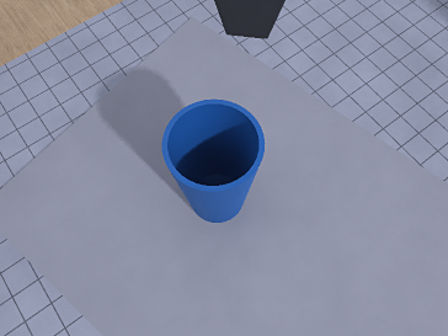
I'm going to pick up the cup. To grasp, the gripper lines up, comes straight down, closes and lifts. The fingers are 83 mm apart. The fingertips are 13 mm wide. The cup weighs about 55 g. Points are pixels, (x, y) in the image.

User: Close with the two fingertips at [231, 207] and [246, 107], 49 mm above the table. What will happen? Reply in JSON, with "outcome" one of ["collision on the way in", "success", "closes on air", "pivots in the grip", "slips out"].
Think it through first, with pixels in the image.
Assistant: Way in: a finger hits the cup at [238, 182].
Answer: {"outcome": "collision on the way in"}
